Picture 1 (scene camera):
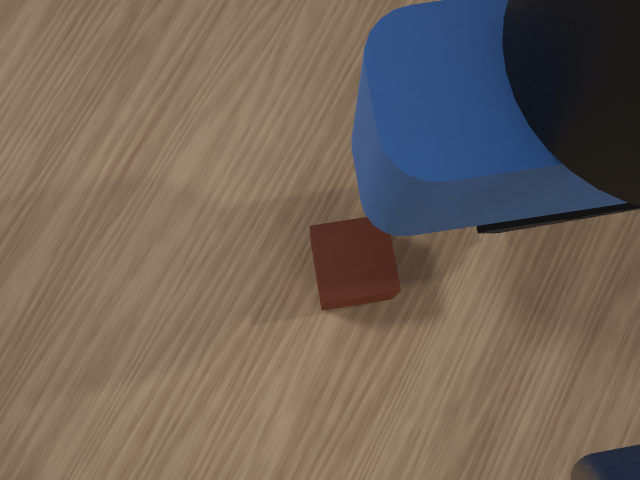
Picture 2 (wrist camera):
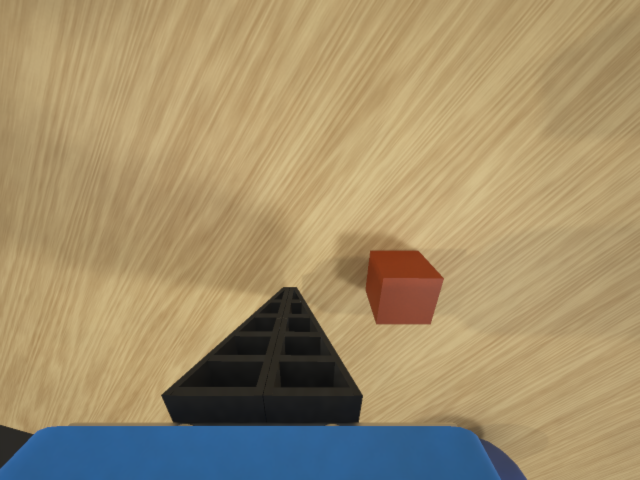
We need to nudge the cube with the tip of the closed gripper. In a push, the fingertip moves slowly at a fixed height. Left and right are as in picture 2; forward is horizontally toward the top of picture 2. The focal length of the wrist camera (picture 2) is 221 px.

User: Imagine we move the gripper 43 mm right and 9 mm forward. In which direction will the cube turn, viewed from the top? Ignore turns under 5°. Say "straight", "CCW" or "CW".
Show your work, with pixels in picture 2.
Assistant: The push goes from (290, 301) to (377, 285).
In picture 2, it goes mostly right.
The center of mass is at (398, 285).
The push's line passes through the center of mass.
Pushing right, through the center of mass, slides it with almost no turn.
Answer: straight

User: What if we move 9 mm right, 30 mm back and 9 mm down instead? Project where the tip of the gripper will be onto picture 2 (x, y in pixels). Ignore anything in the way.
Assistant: (310, 331)

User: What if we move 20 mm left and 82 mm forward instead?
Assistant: (222, 120)

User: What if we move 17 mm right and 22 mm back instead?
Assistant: (323, 333)

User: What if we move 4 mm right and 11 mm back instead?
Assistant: (300, 317)
